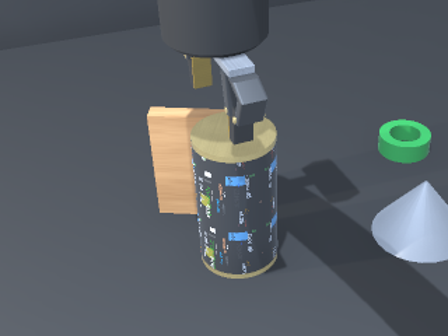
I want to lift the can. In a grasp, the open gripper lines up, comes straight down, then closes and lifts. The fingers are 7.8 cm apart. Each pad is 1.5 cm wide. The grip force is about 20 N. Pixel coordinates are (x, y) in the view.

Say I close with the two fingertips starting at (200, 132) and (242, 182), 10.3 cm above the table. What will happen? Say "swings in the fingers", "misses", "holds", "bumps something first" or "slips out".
holds
